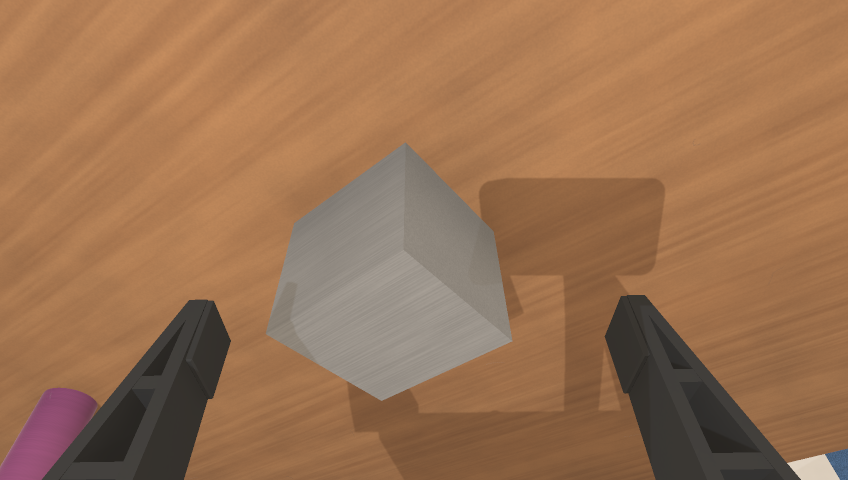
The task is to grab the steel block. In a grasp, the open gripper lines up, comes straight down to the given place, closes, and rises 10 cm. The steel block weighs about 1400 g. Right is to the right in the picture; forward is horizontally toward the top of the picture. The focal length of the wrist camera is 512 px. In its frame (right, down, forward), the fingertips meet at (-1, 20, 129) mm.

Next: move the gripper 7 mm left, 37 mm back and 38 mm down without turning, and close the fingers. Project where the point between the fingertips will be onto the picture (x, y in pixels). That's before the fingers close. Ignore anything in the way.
(399, 299)

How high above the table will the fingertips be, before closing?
37 mm

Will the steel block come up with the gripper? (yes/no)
yes

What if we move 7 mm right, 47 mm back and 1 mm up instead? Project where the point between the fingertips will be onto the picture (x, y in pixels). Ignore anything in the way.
(441, 414)

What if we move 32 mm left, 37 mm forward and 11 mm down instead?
(267, 176)

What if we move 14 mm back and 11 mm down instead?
(419, 317)

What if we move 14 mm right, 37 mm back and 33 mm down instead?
(458, 308)

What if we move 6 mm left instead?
(394, 318)

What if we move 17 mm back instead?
(418, 357)

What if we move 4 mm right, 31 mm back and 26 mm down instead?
(429, 313)
